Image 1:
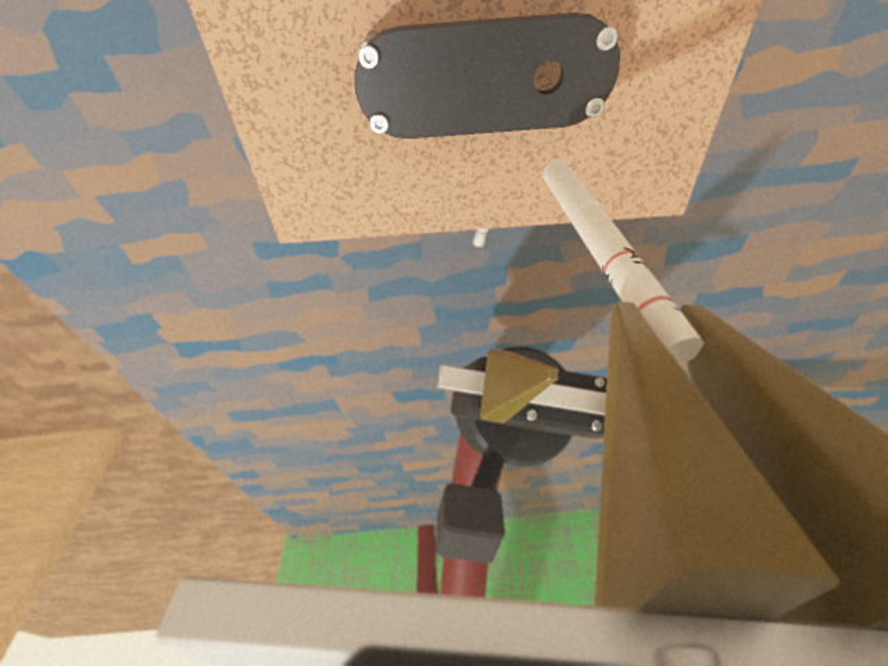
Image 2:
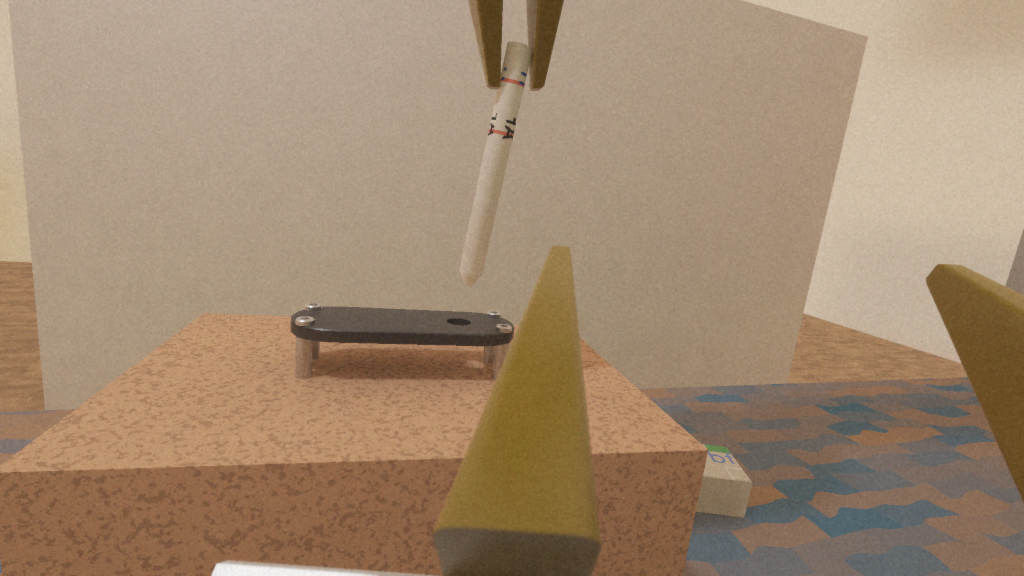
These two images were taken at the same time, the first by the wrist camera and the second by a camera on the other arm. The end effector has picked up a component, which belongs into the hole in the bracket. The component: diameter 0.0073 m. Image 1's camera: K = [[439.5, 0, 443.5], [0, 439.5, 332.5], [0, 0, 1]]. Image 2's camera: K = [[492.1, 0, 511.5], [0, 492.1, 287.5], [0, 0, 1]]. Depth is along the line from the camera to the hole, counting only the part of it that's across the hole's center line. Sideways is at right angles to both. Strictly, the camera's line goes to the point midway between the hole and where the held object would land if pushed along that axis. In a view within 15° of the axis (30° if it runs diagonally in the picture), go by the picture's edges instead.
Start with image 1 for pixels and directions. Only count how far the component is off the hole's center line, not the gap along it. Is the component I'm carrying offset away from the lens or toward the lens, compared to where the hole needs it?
It's offset away from the lens.
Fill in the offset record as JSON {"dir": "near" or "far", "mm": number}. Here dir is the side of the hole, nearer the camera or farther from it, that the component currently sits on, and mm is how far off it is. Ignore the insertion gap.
{"dir": "far", "mm": 13.8}
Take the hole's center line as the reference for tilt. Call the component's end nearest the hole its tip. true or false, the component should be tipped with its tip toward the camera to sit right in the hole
false
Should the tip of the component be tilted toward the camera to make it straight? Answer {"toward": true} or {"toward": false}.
{"toward": false}
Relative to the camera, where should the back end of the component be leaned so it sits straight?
Toward the camera
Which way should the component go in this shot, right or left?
It should go right.
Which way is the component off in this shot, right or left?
It's off to the left.
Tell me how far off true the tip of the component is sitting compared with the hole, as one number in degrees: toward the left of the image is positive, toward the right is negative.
5°
